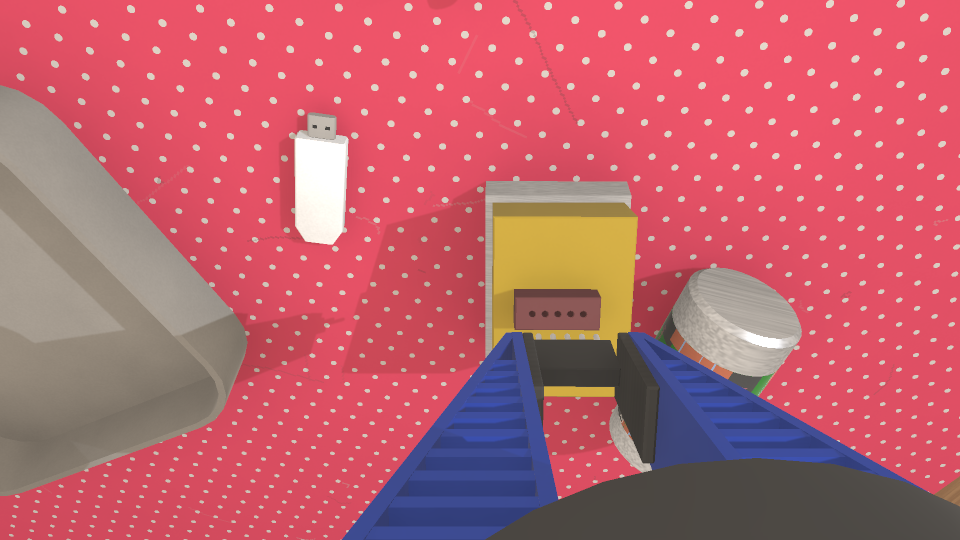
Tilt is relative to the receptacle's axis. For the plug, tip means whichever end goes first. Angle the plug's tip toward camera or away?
away
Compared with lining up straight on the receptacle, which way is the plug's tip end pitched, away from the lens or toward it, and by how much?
Toward the lens, 2°
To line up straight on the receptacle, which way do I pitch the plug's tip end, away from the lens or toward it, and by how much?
Away from the lens, 2°
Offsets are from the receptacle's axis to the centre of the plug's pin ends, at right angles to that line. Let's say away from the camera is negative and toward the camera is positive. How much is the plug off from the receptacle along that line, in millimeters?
+2.2 mm
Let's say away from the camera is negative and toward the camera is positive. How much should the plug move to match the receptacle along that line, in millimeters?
-2.2 mm
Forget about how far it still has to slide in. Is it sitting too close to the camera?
Yes
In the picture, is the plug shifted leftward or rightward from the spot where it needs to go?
It's shifted rightward.
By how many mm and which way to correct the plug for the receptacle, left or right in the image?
0.8 mm left
